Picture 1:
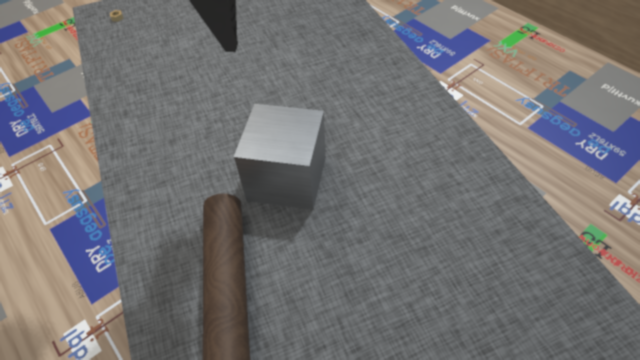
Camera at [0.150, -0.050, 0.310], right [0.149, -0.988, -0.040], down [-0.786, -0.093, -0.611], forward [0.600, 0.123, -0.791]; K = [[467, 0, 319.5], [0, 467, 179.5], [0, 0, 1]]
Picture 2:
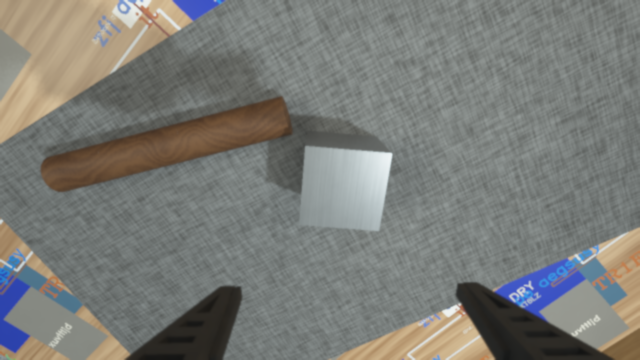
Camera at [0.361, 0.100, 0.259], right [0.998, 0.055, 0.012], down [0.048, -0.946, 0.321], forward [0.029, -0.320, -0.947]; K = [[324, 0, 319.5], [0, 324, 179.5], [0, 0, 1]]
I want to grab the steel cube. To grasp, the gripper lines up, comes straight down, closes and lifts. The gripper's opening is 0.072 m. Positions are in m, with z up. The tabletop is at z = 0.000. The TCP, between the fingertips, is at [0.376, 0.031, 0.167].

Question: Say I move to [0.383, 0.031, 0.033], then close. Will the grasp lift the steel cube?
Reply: Yes
